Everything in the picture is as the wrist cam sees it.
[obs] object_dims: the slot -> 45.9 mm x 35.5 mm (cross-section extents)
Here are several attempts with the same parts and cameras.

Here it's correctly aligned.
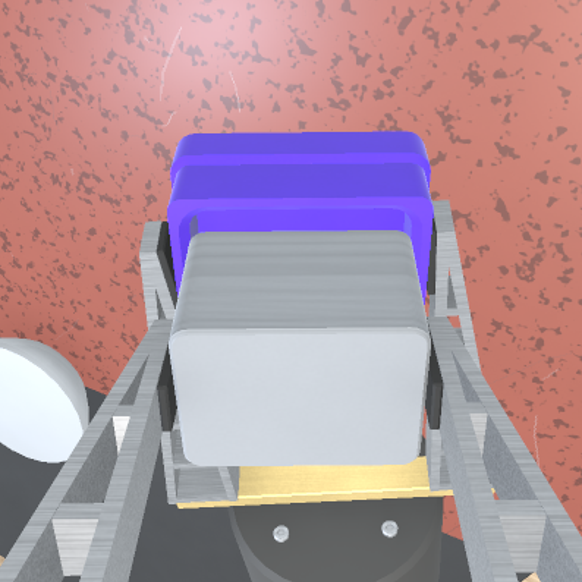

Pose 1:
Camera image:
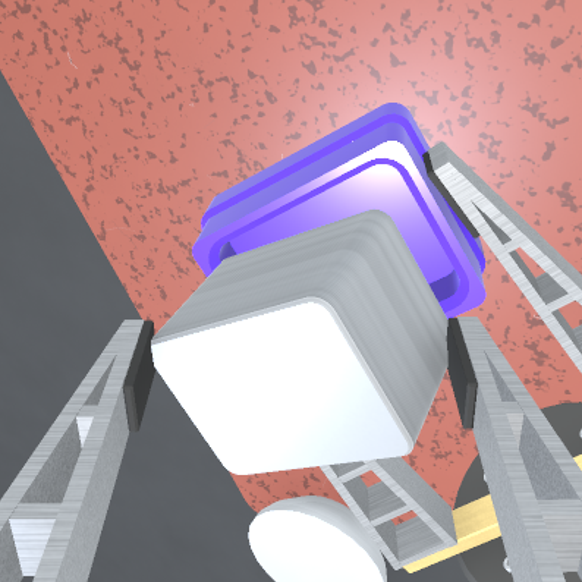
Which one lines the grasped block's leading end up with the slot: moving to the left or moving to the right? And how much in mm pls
Left, 0.3 mm

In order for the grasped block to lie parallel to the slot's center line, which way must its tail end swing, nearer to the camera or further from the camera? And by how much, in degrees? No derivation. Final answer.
Nearer, 11.1°

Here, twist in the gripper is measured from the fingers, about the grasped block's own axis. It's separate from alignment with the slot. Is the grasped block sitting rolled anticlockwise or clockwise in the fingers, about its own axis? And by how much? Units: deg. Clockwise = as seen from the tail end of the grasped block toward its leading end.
Anticlockwise, 31.5°

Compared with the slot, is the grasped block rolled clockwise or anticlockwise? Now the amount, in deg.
Clockwise, 1.1°
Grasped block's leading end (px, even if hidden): (334, 301)
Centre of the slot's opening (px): (337, 273)
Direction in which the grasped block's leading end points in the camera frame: [0.40, -0.50, 0.76]

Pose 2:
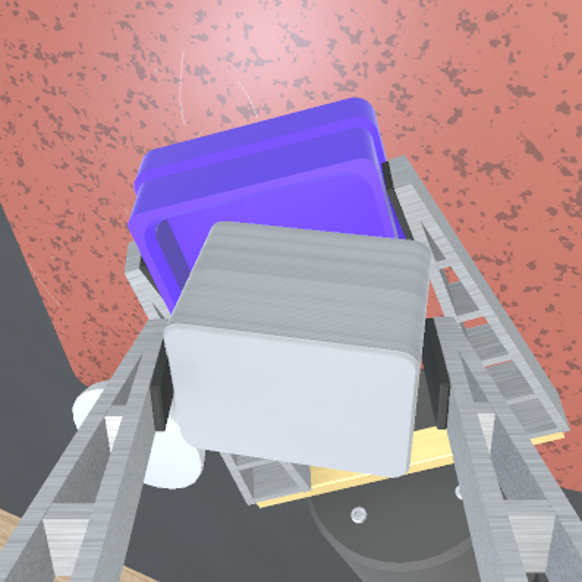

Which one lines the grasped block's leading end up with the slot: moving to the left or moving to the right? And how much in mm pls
Left, 9.4 mm

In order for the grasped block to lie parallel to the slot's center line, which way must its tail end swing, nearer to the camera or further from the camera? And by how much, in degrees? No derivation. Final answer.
Nearer, 4.6°

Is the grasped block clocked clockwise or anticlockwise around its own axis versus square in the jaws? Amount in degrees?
Anticlockwise, 0.4°

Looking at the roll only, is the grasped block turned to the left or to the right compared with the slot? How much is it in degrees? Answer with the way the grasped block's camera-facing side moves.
Right, 15.3°
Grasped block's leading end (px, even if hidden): (319, 293)
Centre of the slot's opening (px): (276, 269)
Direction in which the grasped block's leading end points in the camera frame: [0.19, -0.61, 0.77]

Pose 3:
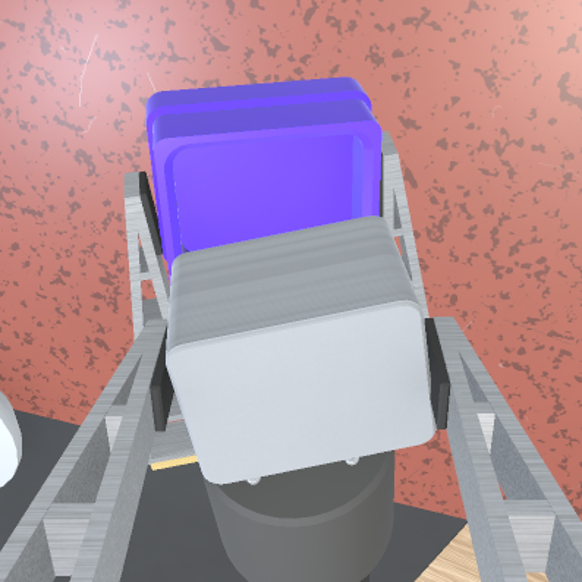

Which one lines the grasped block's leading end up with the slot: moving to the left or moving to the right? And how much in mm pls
Right, 1.5 mm

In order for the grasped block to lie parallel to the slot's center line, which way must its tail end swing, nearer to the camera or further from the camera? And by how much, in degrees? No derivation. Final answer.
Further, 1.6°

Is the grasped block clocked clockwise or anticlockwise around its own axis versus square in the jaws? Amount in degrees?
Anticlockwise, 8.9°

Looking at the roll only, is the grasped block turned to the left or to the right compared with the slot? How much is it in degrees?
Left, 8.6°
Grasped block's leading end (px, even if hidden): (292, 300)
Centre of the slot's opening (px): (272, 211)
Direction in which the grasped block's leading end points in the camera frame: [-0.11, -0.51, 0.86]

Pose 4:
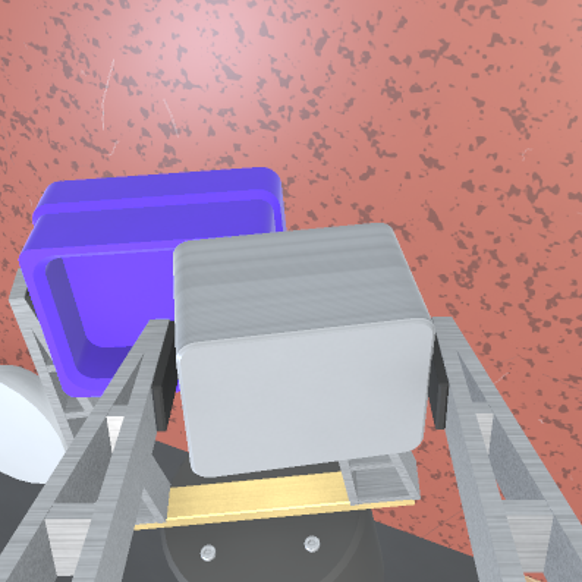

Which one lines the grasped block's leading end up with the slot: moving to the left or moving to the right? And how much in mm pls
Left, 26.2 mm

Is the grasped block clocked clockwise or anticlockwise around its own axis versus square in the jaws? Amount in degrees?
Clockwise, 0.1°

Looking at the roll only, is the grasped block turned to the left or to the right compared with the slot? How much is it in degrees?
Right, 3.9°
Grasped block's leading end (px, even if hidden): (286, 296)
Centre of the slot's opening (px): (160, 322)
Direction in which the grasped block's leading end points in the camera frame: [-0.15, -0.57, 0.81]

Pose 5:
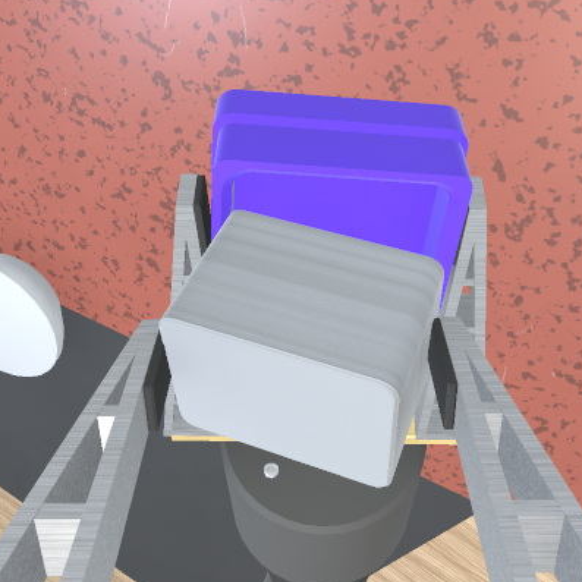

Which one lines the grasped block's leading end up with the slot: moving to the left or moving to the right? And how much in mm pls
Right, 0.4 mm

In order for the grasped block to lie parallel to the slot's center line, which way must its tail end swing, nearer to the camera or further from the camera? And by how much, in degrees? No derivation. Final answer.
Nearer, 4.5°

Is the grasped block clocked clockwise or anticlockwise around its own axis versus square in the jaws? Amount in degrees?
Anticlockwise, 1.0°

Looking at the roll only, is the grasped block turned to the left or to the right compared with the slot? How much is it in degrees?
Left, 5.5°
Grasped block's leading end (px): (333, 289)
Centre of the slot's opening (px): (334, 249)
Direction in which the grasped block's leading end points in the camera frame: [0.36, -0.66, 0.65]

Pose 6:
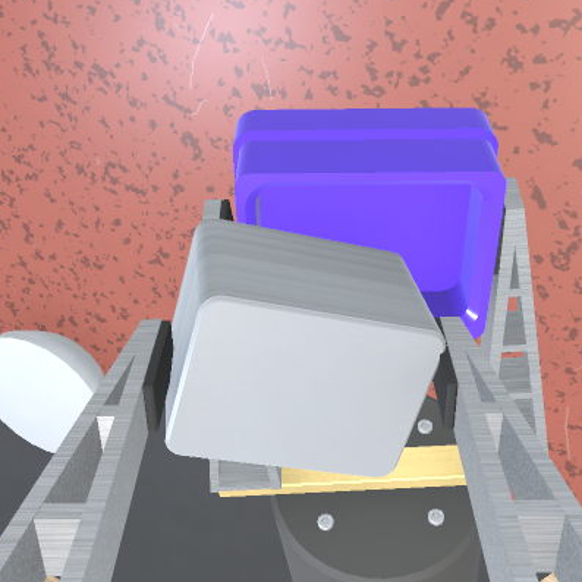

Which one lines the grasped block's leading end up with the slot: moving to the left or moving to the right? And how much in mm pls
Right, 17.6 mm

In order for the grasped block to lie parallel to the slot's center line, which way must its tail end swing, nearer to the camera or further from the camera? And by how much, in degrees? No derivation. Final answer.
Further, 6.5°

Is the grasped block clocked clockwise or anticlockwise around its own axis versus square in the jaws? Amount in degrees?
Clockwise, 16.5°

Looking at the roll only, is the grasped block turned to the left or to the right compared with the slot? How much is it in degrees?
Right, 17.0°
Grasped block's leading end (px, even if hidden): (285, 304)
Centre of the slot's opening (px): (367, 262)
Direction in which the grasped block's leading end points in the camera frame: [-0.14, -0.45, 0.88]
